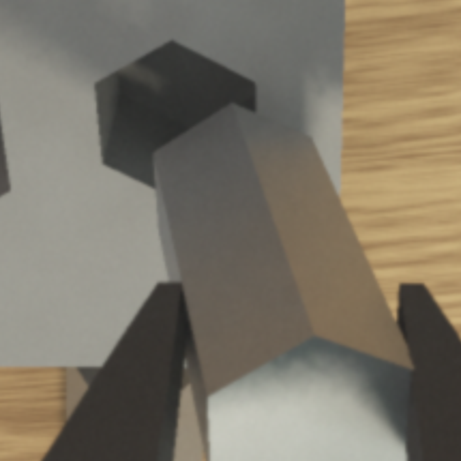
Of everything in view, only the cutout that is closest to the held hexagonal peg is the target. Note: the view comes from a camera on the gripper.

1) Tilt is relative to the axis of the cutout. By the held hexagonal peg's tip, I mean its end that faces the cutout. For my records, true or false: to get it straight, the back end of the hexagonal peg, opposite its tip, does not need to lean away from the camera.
False

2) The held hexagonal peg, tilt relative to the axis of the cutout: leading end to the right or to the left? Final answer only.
Left

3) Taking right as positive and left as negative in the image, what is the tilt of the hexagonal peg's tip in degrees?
-11°

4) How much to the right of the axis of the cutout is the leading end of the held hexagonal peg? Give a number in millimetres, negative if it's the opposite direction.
11.5

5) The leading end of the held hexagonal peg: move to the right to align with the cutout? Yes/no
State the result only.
No

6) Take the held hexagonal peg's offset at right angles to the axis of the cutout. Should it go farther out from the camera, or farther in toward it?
Farther in toward the camera, 6.3 mm.

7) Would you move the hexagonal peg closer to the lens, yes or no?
Yes

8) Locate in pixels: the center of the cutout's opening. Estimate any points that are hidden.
(176, 124)

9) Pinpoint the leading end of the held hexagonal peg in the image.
(233, 184)

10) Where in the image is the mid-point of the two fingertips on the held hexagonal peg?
(290, 313)

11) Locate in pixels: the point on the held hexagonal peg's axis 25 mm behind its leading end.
(258, 261)

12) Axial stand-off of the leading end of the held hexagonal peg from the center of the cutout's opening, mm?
8.2 mm

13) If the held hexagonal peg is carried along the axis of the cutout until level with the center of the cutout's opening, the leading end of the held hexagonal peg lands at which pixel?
(235, 161)
